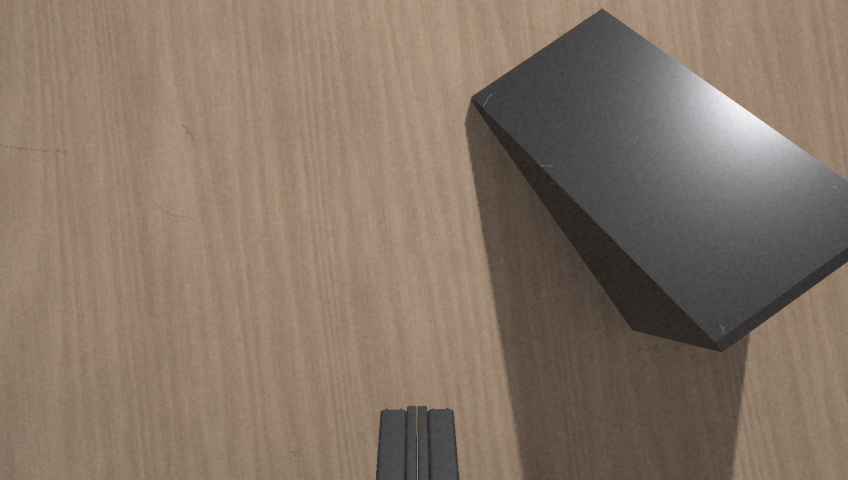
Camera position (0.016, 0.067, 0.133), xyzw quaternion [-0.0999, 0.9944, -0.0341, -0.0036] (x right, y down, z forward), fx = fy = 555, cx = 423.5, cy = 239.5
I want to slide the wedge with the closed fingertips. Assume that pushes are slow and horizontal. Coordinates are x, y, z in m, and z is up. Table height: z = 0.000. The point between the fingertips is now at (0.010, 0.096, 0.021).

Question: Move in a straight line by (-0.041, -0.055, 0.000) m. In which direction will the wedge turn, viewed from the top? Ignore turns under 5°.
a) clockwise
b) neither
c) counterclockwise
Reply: b
